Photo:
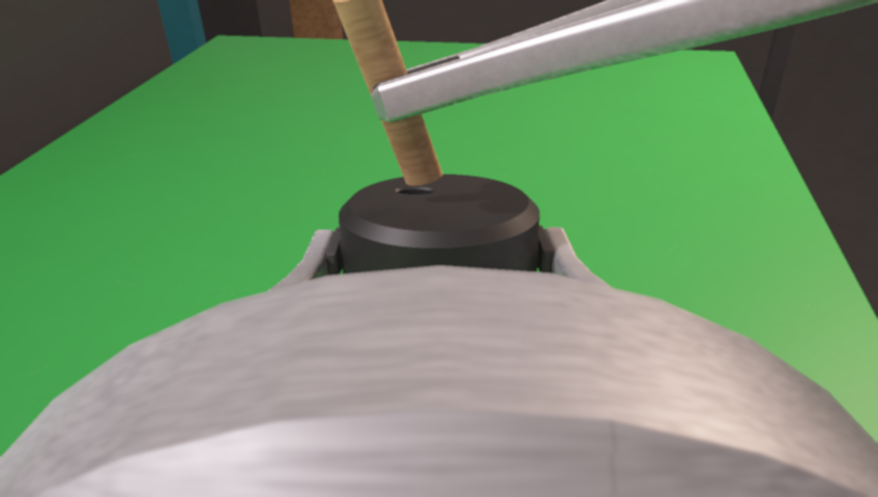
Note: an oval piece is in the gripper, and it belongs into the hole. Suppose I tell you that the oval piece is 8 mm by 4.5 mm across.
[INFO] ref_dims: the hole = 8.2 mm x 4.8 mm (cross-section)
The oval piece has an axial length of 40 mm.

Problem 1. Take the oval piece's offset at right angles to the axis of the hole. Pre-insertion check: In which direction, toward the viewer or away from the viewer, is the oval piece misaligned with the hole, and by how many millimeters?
Toward the viewer, 8 mm
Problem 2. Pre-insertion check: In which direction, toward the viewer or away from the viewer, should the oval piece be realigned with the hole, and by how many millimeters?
Away from the viewer, 8 mm
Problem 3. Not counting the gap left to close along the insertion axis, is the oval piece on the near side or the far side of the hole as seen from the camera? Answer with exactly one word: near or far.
near
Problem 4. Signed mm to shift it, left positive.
2 mm
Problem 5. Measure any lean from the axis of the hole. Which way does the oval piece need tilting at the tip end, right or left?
Left
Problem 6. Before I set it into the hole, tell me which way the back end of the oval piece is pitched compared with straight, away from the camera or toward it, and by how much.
Toward the camera by 19°
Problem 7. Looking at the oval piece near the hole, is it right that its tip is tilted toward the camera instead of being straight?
No
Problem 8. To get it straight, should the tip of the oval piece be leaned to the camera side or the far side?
Lean it 19° to the camera side.
